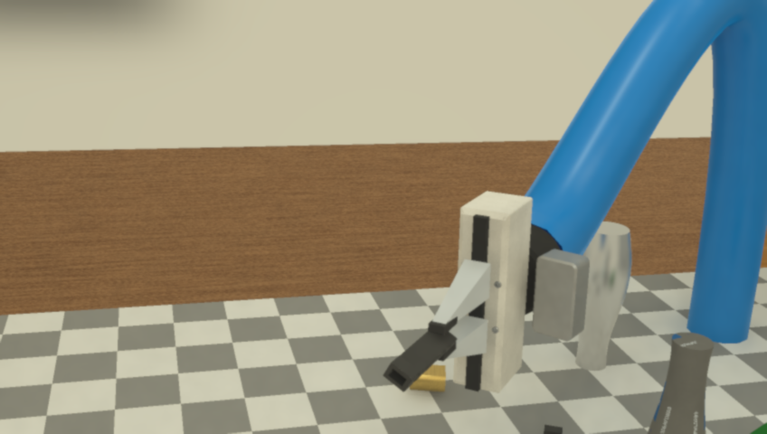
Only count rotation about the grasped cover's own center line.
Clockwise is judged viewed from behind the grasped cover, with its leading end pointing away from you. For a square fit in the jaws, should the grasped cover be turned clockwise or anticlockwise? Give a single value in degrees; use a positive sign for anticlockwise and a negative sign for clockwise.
-28
